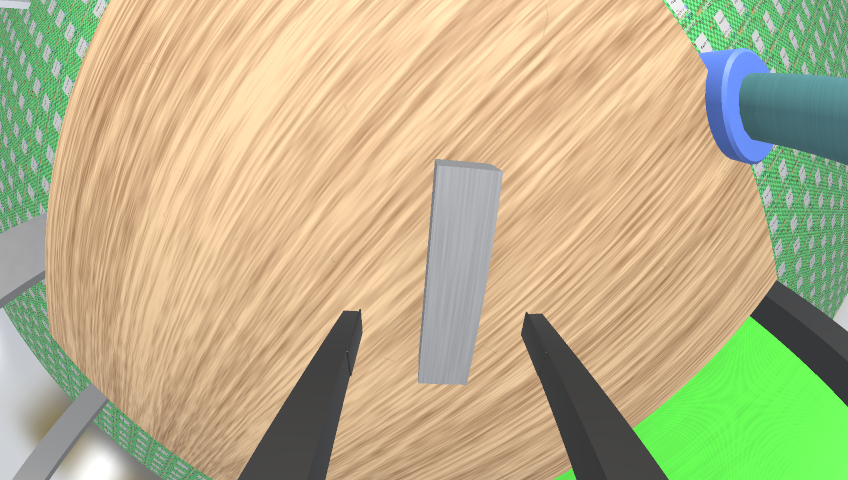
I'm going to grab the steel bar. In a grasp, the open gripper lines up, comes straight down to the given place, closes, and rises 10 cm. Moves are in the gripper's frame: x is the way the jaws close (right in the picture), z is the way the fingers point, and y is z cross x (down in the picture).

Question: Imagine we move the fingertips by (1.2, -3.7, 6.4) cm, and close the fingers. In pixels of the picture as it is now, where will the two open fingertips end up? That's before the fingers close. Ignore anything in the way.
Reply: (403, 190) and (521, 195)

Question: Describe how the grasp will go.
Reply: It swings in the fingers, since they grip too far from its center of mass.
